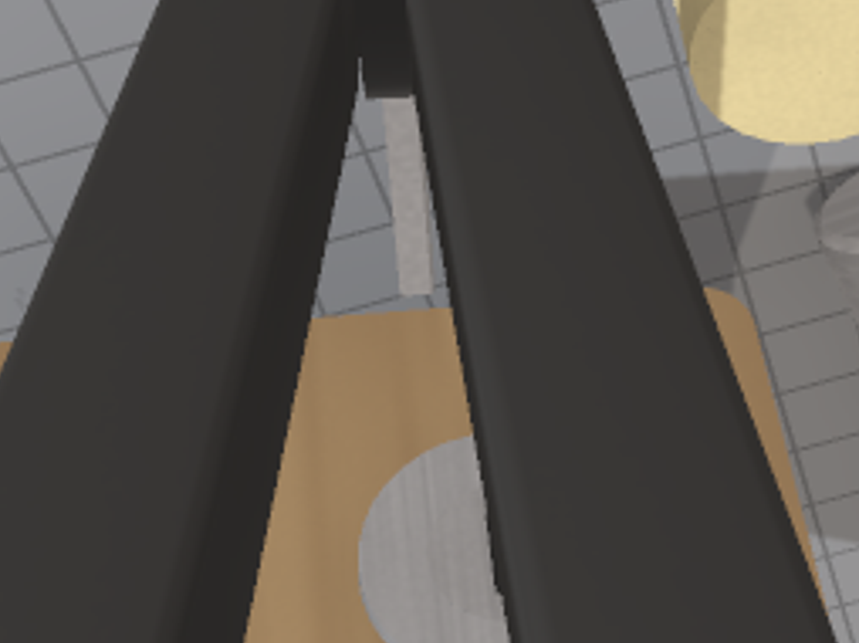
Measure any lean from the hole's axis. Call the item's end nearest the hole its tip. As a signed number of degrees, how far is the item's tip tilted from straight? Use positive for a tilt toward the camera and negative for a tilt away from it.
-2°
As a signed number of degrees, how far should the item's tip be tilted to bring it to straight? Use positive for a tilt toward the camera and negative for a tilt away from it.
+2°
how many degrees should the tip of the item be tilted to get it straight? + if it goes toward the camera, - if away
+2°
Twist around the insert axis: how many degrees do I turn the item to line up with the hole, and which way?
5°, counterclockwise
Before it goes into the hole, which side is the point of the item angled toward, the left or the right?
It's angled toward the right.
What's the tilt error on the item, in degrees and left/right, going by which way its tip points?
4° right
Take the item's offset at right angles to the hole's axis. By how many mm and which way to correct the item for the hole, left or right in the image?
7.8 mm right
